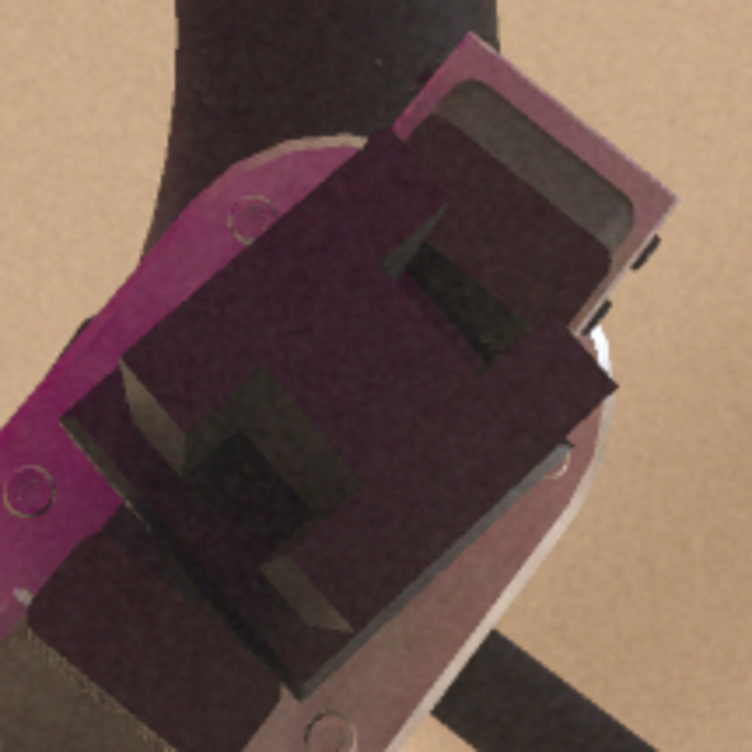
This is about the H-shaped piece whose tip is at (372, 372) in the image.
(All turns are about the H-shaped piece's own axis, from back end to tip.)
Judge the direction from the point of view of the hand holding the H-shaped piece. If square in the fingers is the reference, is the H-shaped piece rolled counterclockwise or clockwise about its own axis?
Counterclockwise
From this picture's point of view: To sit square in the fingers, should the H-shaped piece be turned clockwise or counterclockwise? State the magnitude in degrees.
10° counterclockwise
